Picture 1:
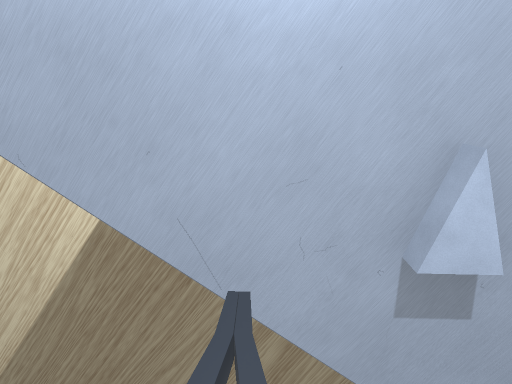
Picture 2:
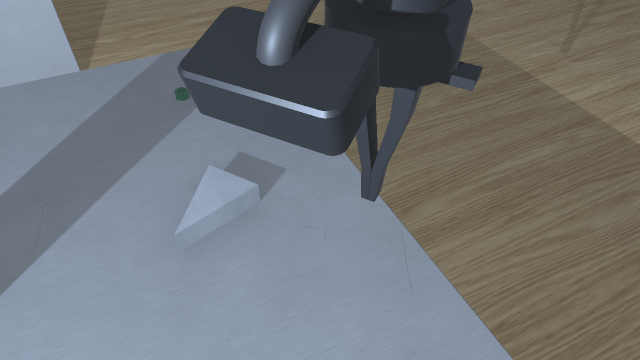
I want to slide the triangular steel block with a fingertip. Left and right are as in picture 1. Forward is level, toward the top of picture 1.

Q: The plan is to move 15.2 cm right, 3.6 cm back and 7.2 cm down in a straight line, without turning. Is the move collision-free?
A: Yes.
